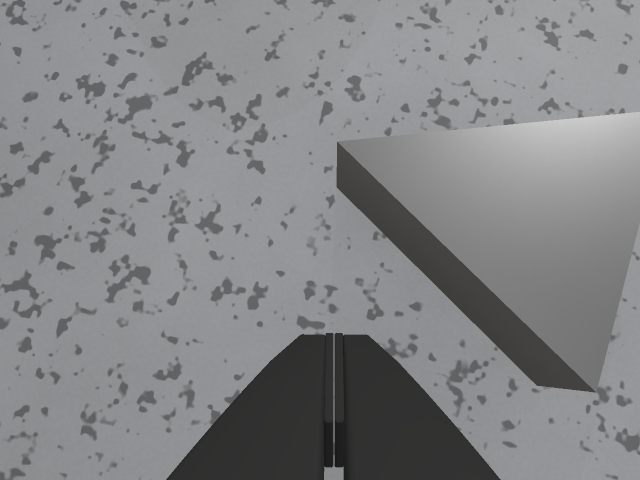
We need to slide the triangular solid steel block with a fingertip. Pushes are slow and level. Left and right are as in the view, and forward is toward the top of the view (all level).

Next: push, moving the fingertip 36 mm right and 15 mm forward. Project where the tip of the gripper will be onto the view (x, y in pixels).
[499, 282]

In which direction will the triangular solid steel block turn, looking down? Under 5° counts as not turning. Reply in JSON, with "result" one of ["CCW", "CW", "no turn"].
{"result": "CCW"}
